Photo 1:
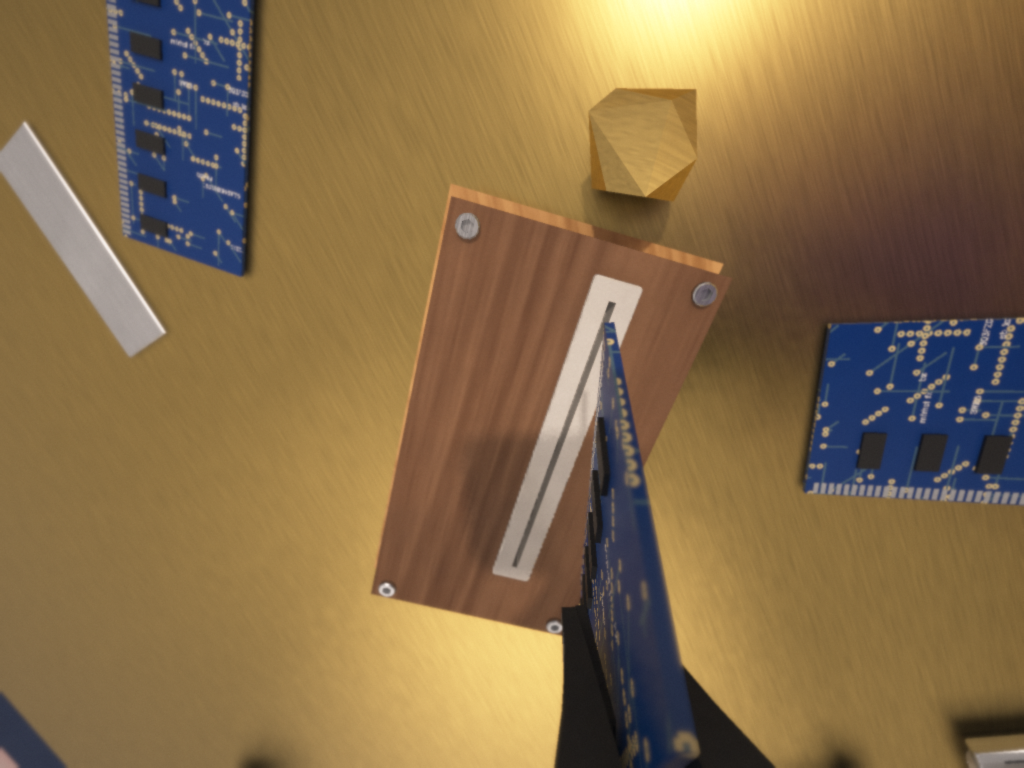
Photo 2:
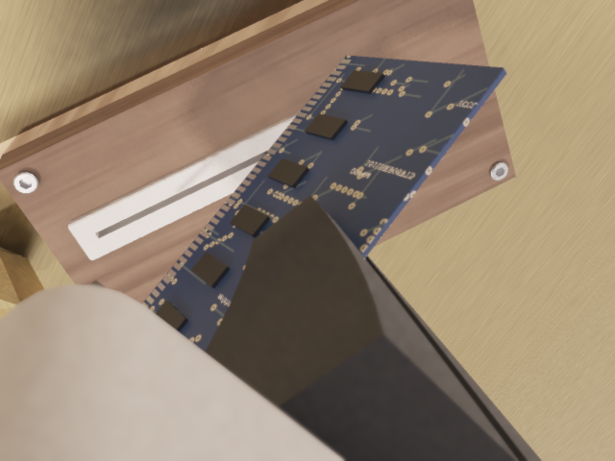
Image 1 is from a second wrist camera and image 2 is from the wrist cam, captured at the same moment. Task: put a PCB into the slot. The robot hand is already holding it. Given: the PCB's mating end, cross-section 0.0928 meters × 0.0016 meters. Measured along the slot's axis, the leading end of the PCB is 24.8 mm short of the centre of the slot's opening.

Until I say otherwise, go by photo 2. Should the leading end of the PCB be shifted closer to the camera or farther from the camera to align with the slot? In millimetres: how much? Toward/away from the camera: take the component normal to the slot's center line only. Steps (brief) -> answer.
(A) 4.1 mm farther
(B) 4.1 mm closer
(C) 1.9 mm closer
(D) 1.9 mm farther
Photo 2: leading end at (233,196), slot at (247,163)
Photo 1: leading end at (592,489), slot at (556,453)
Let g be the gap along the axis, d the offset away from photo 2's camera, and s the offset to the right in photo 2
s ≈ -7.1 mm
In photo 2 it looks 5.7 mm out along the axis: 0.39 g + 0.92 d + 0.04 s = 5.7
In photo 1 it looks 9.5 mm out along the axis: 0.53 g - 0.39 d + 0.75 s = 9.5
Solving: g = 25.0 mm, d = -4.1 mm
So: A

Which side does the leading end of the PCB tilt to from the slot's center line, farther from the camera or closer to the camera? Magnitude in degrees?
farther, 2 deg

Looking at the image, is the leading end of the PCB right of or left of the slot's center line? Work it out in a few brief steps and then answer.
Leading end at (233,196), slot at (247,163)
Gap along the axis ≈ 24.8 mm
Pushed straight in, it lands at (218,161)
Its miss has a component of 25.4 px left
Scale that way ≈ 3.59 px/mm
Offset = 25.4 / 3.59 = 7.1 mm
So: left

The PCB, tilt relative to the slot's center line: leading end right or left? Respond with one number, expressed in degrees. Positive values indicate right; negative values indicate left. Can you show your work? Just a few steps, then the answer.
Leading end at (233,196)
20 mm back along its center line: (272,216)
If it were straight, that would be at (247,232)
The difference has a component of 29.4 px right
At about 4.55 px/mm, that's 29.4 / 4.55 = 6.5 mm
Its back end leans asin(6.5 / 20) = 19° that way, so its leading end points left
So: -19

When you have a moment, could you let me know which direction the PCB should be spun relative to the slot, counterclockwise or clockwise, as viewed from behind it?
Clockwise

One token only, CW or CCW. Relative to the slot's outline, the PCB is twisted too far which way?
CCW

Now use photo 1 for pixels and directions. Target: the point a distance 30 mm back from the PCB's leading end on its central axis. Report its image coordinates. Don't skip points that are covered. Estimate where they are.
(603,630)

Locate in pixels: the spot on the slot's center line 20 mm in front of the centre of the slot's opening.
(563,495)

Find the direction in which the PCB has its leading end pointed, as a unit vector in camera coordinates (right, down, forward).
[0.09, -0.65, 0.76]

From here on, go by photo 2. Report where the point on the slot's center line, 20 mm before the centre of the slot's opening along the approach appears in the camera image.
(261,191)

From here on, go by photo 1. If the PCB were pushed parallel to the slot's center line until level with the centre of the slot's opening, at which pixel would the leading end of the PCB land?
(578,436)
